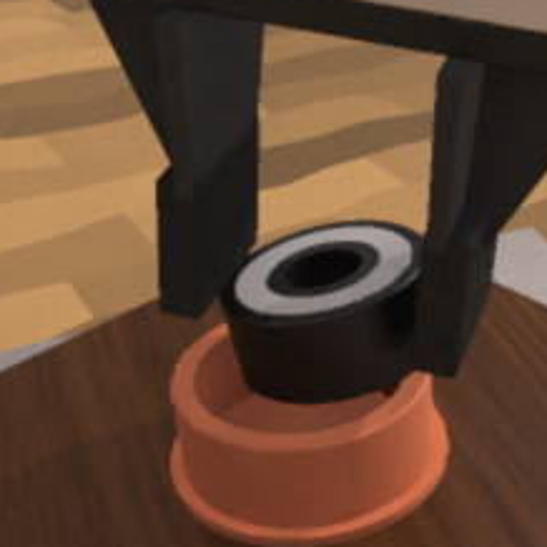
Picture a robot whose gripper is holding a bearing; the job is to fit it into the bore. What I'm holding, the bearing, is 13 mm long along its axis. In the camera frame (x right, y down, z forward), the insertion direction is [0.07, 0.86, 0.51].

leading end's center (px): (342, 345)
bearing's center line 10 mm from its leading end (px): (327, 287)
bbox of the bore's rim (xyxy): [193, 312, 406, 434]
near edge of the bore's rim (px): (305, 433)
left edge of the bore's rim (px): (193, 380)
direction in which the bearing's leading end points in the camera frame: [0.21, 0.87, 0.45]
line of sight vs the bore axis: 56°
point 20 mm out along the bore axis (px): (286, 252)
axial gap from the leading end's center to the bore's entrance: 3 mm
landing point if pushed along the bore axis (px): (344, 359)
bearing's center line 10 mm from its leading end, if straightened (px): (337, 287)

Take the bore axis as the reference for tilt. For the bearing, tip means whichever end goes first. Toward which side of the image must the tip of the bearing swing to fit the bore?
Left

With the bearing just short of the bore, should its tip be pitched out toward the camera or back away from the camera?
Back away from the camera

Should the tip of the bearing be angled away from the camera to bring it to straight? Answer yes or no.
yes

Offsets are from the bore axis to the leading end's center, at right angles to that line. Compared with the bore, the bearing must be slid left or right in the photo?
Left

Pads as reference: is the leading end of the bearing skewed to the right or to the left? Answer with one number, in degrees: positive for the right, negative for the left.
+17

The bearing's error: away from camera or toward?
Away from the camera.
